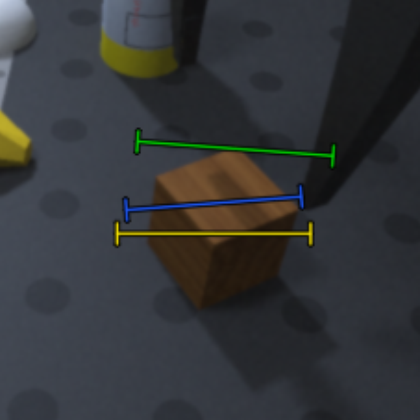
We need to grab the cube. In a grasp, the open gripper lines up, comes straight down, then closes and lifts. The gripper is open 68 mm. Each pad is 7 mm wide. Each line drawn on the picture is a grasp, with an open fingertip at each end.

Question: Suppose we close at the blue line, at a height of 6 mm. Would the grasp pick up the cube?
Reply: No
